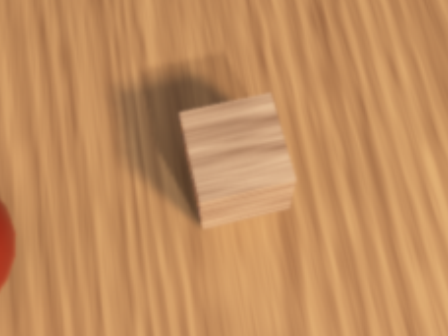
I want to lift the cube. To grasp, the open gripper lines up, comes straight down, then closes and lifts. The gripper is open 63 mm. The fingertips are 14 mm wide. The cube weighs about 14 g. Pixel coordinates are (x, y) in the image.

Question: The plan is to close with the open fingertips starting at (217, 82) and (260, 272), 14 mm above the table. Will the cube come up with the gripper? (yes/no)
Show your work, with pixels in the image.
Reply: Way in: clear.
The fingers overlap it by 15 mm from their tips.
Width at the pads: 28 mm
Once gripped, the pads press on it head-on.
Weight: about 14 g
Center of mass: (236, 162), 0 mm horizontally from the middle of where it's gripped
The pads can hold that.
Answer: yes
